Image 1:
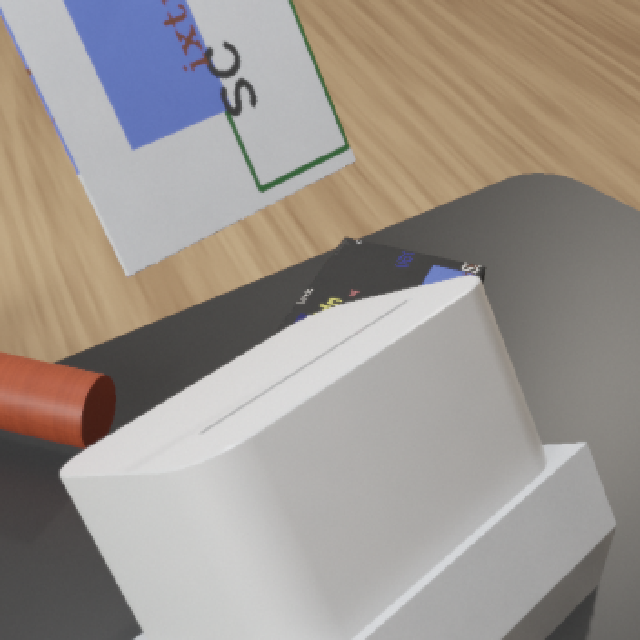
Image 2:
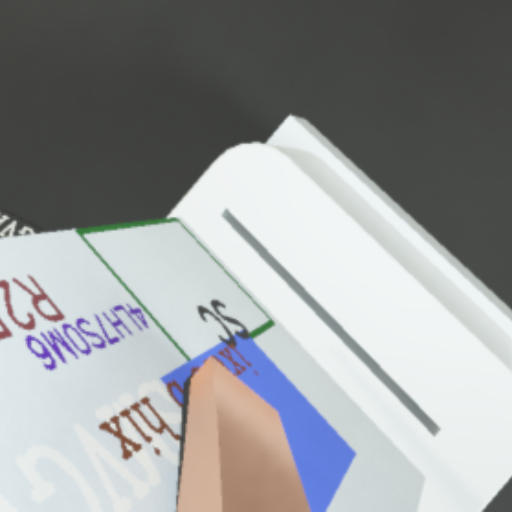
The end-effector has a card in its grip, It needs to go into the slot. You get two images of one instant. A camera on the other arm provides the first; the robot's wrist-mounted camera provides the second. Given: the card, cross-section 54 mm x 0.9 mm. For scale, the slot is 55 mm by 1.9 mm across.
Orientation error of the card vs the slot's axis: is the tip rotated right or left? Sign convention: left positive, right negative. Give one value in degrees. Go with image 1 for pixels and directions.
0
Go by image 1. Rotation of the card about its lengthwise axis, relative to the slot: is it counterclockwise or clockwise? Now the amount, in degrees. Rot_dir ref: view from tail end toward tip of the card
0°
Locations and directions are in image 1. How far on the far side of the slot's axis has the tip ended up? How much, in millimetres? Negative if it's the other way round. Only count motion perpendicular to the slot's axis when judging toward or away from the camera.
-0.2
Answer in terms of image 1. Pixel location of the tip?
(250, 215)
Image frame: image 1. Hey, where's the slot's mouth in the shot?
(313, 360)
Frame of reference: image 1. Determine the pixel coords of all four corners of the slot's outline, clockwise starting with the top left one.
(198, 432), (405, 300), (412, 299), (205, 432)
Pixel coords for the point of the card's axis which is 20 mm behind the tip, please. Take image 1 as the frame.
(200, 99)
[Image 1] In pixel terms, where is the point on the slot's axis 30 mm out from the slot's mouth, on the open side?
(243, 200)
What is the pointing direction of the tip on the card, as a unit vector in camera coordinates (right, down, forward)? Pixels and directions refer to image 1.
[0.39, 0.86, 0.31]
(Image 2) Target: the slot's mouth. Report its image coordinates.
(323, 315)
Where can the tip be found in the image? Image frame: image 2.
(292, 339)
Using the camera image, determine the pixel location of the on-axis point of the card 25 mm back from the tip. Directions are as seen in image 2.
(250, 371)
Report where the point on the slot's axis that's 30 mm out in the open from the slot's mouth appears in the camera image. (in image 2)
(287, 343)
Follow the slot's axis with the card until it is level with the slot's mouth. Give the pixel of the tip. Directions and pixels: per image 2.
(324, 314)
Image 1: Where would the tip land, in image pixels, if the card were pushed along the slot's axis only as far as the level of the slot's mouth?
(314, 360)
